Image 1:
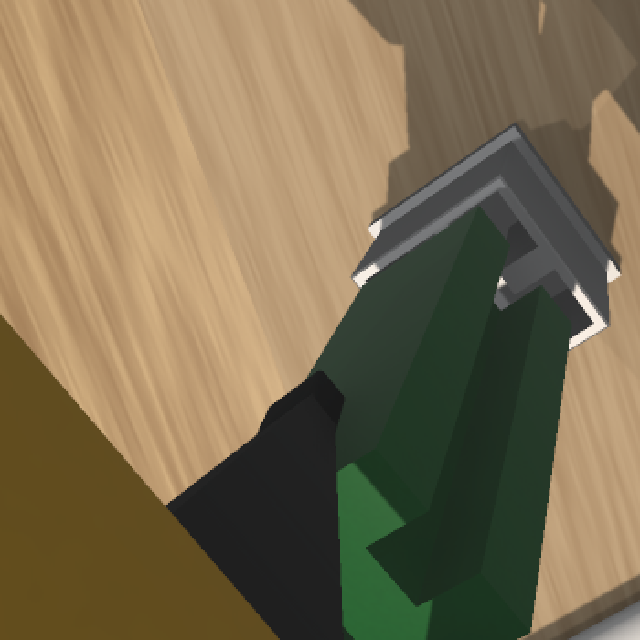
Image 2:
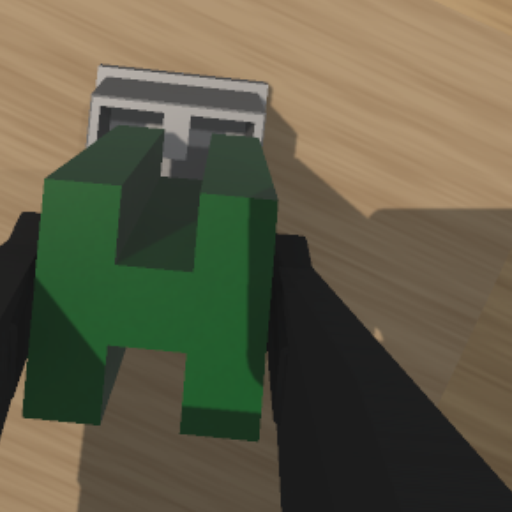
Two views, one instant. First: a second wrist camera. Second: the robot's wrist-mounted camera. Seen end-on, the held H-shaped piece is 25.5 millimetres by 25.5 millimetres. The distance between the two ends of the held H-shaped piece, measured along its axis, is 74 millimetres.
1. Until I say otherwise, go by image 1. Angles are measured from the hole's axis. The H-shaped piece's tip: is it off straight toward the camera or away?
Toward, by 4.7°.
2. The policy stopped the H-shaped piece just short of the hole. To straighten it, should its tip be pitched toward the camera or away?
Its tip should be pitched away from the camera.
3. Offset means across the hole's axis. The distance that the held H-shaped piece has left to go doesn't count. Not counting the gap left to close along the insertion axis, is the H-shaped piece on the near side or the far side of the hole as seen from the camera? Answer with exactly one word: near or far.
near
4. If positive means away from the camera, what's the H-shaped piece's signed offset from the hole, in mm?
-2 mm
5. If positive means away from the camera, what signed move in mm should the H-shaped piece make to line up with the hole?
+2 mm
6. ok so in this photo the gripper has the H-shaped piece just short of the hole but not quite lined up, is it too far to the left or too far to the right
too far to the left
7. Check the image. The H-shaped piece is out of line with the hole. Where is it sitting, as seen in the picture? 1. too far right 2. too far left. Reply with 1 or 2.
2
